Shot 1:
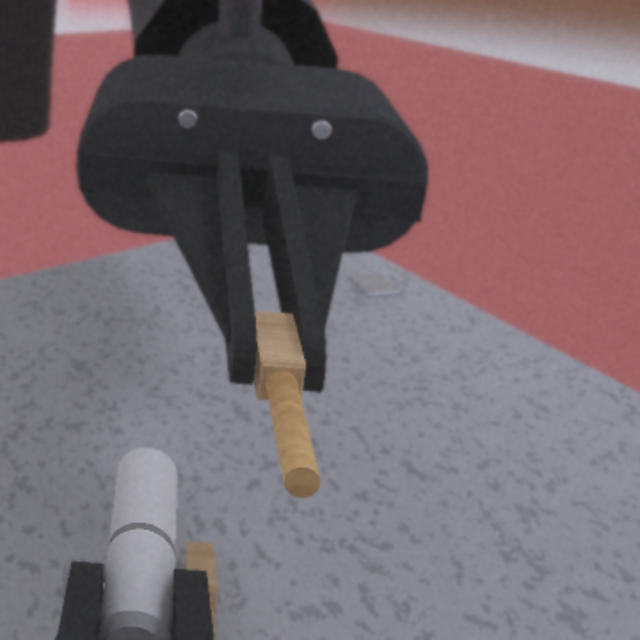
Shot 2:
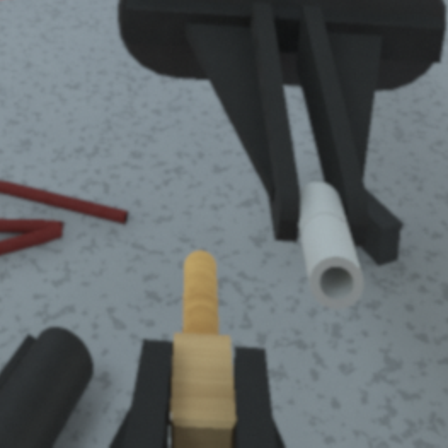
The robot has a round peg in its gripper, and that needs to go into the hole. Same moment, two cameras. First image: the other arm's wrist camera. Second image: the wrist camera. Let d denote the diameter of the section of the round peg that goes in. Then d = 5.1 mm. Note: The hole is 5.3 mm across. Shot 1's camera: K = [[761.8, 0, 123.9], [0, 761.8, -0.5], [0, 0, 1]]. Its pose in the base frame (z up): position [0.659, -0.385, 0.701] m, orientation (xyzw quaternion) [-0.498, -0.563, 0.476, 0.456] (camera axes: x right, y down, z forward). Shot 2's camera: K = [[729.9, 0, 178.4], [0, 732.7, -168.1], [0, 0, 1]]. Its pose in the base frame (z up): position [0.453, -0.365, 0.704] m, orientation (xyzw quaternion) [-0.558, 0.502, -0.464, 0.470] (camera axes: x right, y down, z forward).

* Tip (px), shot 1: (302, 482)
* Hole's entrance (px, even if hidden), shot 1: (147, 473)
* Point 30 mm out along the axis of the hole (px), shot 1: (157, 337)
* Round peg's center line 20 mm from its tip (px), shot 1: (281, 381)
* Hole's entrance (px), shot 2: (336, 282)
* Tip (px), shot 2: (200, 266)
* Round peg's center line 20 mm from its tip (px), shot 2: (201, 361)
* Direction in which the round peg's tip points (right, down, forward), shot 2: [0.02, -0.04, 1.00]
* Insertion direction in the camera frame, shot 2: [0.06, -0.03, 1.00]
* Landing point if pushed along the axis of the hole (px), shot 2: (200, 265)
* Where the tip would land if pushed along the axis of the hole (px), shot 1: (302, 484)

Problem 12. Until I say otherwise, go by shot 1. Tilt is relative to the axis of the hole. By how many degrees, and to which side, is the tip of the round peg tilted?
2° to the right

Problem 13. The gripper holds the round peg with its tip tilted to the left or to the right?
The tip is tilted to the right.

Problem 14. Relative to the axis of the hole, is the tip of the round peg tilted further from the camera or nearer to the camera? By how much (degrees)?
0°

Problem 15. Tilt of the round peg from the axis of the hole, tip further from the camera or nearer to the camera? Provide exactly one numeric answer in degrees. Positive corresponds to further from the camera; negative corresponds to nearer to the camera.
0
